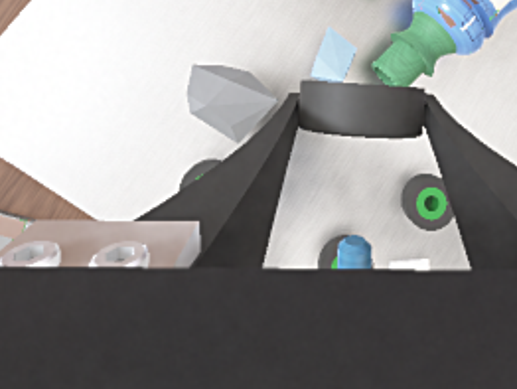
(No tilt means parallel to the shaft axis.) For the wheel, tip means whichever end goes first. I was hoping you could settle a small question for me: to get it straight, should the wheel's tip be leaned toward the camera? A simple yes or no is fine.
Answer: No

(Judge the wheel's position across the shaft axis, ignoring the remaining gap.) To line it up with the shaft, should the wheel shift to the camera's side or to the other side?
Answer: the camera's side

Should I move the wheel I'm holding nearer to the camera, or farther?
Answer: I should move it nearer.

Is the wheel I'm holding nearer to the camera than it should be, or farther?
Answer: It's farther than it should be.

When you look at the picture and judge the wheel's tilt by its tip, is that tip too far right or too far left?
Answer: The tip is too far left.
